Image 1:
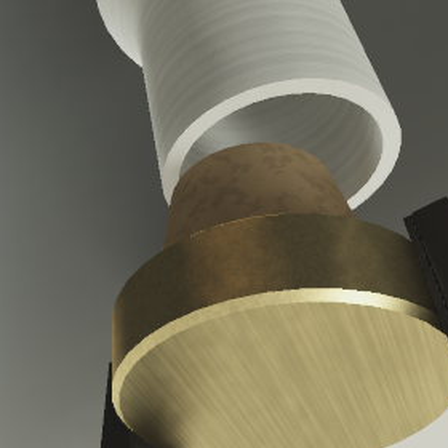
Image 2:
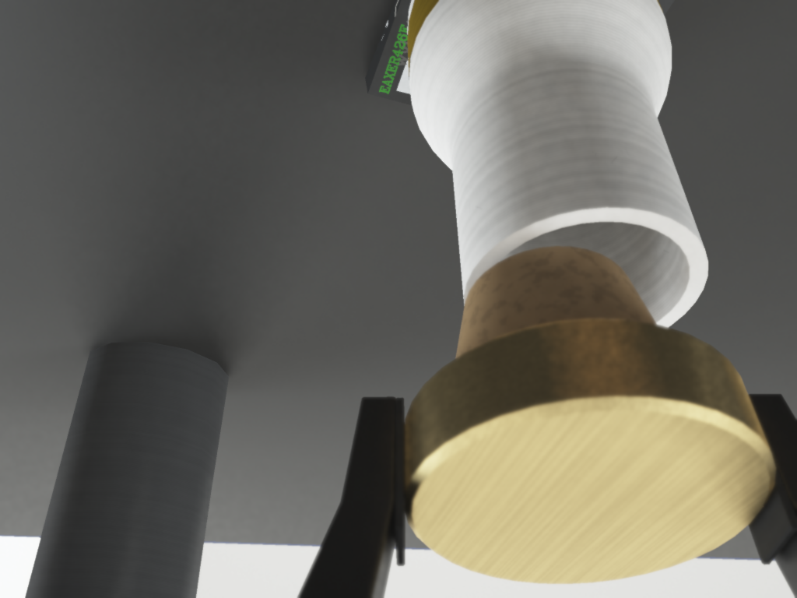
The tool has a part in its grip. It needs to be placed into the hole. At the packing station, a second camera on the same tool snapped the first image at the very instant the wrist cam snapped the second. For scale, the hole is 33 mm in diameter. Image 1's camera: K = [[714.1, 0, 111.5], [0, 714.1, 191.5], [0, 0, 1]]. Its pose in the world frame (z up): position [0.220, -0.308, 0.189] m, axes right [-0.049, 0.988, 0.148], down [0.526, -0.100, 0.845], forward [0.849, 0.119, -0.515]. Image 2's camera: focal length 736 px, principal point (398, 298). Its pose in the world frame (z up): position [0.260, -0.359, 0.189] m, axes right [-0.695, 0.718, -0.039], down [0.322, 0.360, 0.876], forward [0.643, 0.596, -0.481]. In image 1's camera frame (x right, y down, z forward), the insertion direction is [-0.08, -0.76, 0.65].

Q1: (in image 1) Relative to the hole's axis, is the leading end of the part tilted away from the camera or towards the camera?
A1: Away

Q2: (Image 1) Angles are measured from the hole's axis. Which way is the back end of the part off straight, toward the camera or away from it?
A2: Toward the camera, by 5°.

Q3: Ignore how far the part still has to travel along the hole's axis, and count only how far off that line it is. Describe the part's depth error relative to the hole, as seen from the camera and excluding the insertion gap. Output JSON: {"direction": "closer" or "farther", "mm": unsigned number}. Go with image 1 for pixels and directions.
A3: {"direction": "farther", "mm": 2.3}

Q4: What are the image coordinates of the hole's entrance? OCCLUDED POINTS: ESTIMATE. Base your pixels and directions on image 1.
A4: (279, 169)

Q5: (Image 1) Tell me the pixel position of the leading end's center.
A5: (251, 202)

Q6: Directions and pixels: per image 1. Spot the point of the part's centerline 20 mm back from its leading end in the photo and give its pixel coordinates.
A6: (269, 303)

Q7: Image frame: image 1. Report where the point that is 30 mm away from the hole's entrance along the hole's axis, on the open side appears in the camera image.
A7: (331, 333)

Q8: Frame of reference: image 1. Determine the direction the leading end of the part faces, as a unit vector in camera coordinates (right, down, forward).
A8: [0.00, -0.72, 0.70]

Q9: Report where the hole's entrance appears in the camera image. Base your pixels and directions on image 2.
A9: (583, 292)

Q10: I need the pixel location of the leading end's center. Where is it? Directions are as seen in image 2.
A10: (547, 308)

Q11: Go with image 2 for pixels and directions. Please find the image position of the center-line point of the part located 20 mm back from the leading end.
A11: (566, 412)

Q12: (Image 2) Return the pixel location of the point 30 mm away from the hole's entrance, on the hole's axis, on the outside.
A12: (620, 465)

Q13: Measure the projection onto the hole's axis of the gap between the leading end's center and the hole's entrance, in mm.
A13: 3.2

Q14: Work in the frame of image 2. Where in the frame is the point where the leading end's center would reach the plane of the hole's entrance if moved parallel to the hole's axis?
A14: (544, 292)

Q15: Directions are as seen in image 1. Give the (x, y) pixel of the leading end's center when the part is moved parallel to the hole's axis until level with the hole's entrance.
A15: (247, 187)

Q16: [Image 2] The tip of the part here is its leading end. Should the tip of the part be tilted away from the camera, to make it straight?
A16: No

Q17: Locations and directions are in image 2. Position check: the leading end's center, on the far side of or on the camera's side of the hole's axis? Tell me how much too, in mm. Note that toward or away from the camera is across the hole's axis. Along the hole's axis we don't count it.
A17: 2.0 mm to the camera's side

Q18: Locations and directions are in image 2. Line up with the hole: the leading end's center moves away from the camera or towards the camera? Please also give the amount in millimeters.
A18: 2.0 mm away
